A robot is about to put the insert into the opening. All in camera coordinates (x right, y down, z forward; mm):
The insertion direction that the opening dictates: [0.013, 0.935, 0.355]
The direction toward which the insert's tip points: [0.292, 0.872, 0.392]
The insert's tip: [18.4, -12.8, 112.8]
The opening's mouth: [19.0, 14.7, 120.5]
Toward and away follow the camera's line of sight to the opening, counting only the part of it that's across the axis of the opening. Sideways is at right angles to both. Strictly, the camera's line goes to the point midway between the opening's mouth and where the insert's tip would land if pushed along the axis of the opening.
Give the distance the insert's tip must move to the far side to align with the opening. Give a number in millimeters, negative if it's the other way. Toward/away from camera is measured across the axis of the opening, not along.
-2.4

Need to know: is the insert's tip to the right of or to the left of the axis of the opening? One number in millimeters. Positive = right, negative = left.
-0.6

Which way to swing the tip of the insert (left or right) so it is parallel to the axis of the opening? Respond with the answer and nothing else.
Left

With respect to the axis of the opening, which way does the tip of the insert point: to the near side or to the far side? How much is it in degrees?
6° to the far side
